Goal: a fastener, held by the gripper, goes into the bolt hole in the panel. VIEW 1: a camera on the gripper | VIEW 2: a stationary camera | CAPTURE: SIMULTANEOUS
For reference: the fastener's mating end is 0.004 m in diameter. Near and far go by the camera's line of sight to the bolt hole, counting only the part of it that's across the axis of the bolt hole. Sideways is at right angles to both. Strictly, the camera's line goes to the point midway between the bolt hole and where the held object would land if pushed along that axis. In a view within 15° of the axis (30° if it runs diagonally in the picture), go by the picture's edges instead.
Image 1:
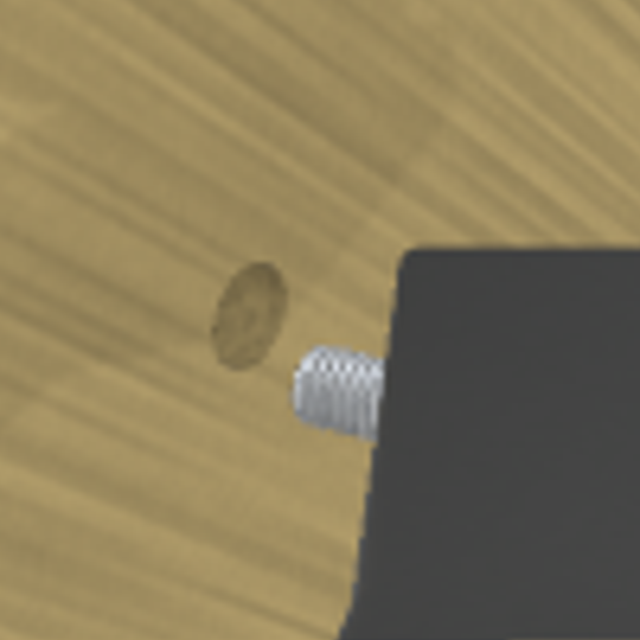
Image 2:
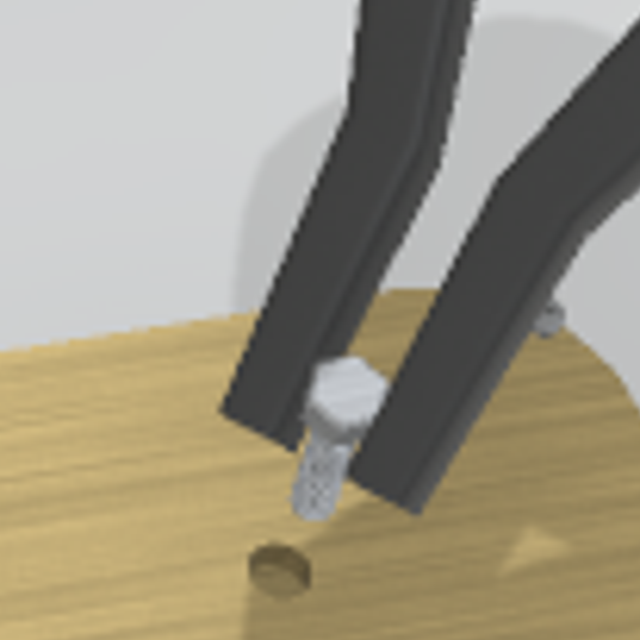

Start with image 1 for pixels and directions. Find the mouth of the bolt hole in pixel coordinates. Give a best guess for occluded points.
[250, 316]
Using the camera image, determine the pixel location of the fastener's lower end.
[313, 384]
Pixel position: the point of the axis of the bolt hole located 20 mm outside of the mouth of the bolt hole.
[583, 437]
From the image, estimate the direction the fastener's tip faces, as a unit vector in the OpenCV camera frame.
[-0.89, -0.21, 0.41]
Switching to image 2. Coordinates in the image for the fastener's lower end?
[312, 501]
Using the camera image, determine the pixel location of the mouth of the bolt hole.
[279, 570]
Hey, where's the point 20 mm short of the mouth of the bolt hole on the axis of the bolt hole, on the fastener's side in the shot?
[320, 440]
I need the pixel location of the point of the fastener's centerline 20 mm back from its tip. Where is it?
[348, 392]
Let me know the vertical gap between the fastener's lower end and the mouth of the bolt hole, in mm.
6.8 mm
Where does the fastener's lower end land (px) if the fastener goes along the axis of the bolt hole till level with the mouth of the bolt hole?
[298, 544]
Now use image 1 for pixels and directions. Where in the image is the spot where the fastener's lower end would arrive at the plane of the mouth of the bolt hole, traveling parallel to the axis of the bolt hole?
[205, 344]
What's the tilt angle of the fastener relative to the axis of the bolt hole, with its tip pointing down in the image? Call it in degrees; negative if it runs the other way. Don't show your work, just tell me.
6
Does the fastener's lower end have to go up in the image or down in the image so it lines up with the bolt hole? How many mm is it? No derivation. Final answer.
Up, 2.0 mm
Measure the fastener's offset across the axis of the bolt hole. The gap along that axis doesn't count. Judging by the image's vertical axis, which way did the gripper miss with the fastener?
Down
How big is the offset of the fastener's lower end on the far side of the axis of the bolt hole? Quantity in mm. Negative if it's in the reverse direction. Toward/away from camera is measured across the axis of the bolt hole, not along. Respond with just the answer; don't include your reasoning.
-2.7
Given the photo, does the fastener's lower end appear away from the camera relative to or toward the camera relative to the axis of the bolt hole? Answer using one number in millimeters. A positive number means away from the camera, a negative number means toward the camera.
-2.7
